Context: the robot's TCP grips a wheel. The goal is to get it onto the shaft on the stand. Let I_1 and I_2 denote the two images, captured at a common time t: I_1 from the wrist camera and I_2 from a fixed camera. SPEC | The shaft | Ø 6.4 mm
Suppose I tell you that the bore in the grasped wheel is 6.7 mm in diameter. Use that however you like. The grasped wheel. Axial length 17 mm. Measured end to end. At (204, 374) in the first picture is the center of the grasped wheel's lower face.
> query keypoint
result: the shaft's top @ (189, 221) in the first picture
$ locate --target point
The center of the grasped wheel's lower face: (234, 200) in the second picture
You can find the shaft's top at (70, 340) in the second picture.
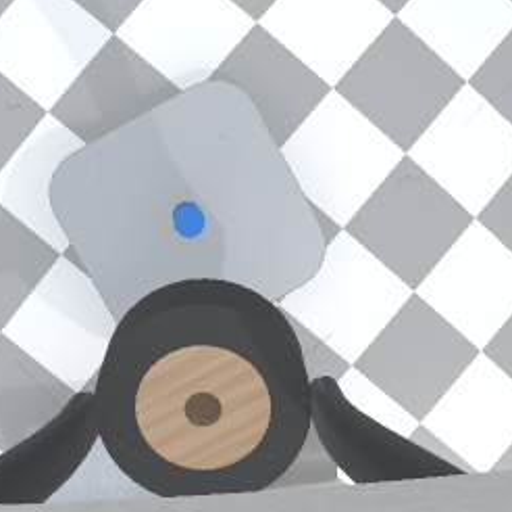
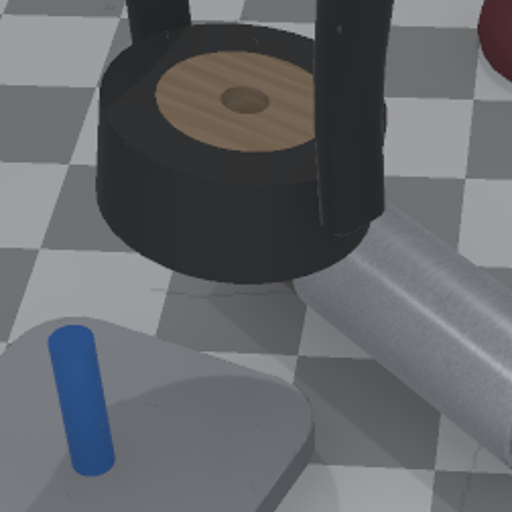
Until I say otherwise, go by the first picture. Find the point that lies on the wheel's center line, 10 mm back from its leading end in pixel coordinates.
(203, 394)
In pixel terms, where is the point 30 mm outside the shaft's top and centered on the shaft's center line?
(193, 233)
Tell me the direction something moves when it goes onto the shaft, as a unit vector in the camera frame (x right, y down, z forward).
[-0.13, -0.17, 0.98]
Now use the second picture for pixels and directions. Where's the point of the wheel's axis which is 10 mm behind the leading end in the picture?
(240, 142)
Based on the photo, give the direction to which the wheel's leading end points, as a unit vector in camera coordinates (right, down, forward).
[-0.13, 0.75, 0.65]
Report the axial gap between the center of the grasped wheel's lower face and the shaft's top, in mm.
9
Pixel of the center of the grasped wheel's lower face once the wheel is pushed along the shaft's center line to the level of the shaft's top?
(240, 250)
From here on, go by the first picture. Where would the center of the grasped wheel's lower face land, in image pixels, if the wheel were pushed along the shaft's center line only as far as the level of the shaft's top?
(202, 363)
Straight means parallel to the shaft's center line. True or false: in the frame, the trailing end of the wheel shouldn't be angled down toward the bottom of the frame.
True
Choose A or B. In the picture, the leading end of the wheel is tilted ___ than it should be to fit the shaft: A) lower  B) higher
B
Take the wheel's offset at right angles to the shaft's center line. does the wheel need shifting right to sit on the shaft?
no
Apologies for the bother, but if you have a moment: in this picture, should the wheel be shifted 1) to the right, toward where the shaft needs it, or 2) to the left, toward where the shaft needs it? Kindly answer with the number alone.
2
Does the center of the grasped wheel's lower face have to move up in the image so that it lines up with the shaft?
Yes
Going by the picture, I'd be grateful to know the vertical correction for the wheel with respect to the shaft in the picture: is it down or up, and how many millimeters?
Up, 29 mm
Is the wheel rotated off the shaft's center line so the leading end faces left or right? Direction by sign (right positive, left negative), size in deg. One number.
3
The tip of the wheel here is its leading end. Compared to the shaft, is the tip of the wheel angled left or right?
Right.
